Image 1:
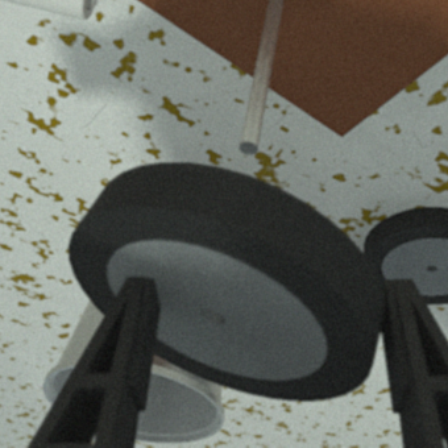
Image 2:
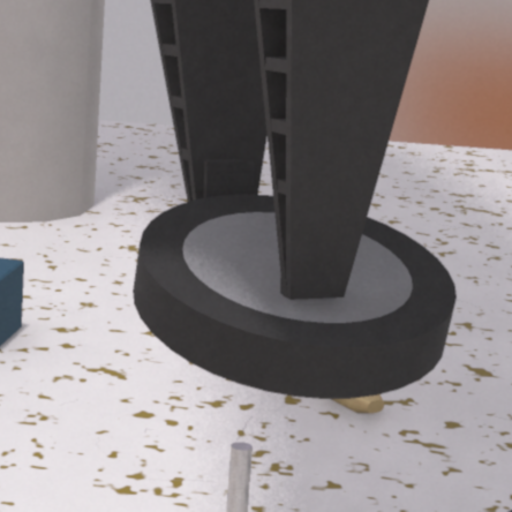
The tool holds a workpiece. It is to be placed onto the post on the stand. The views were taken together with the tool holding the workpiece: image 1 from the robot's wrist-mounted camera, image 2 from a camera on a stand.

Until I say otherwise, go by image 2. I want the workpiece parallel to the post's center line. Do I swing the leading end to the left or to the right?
right
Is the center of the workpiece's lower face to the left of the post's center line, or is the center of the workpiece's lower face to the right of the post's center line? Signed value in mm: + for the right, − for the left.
5.7
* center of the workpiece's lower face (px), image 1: [234, 268]
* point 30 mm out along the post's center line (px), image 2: [254, 266]
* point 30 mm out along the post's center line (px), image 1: [221, 291]
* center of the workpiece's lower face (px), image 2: [287, 315]
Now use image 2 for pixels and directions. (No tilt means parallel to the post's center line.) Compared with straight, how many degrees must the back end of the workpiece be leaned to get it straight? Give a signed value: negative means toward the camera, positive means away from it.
+11°
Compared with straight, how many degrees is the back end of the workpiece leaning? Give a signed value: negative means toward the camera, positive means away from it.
-11°
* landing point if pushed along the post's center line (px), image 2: [277, 442]
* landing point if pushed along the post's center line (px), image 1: [251, 172]
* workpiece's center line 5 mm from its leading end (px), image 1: [223, 293]
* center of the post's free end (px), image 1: [248, 148]
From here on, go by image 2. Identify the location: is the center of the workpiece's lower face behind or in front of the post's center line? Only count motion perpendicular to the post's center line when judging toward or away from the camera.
behind
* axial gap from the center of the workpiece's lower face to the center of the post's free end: 21.6 mm
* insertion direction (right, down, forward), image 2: [-0.05, 0.97, 0.22]
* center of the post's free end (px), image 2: [241, 446]
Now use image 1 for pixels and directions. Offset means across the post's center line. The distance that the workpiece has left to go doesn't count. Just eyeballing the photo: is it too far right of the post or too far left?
It's too far right.
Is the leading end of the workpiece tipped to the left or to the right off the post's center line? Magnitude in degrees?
right, 12°
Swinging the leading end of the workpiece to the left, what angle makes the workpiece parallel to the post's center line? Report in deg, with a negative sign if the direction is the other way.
12
